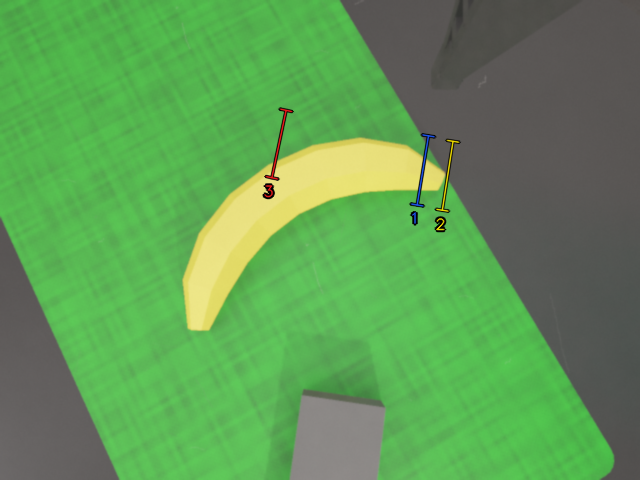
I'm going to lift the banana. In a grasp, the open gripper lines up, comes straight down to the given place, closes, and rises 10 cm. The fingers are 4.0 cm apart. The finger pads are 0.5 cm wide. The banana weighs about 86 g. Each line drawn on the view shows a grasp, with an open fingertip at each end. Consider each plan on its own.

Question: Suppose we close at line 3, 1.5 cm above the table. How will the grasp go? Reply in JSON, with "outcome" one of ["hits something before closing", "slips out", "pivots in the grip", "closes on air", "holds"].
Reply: {"outcome": "hits something before closing"}

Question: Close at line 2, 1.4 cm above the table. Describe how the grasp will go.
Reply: The fingers miss it, and close on air.
